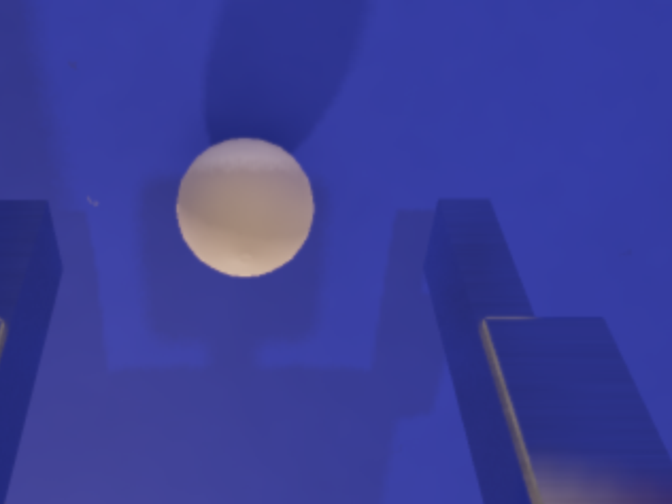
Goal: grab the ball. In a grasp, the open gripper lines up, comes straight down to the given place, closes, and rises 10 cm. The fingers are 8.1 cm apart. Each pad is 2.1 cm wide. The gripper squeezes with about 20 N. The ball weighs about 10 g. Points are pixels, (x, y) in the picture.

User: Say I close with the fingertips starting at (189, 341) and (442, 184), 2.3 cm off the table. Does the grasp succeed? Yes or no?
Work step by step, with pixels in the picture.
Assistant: Way in: clear.
The fingers overlap it by 0.6 cm from their tips.
They meet a corner or a slope.
That's too steep for friction to hold.
Answer: No
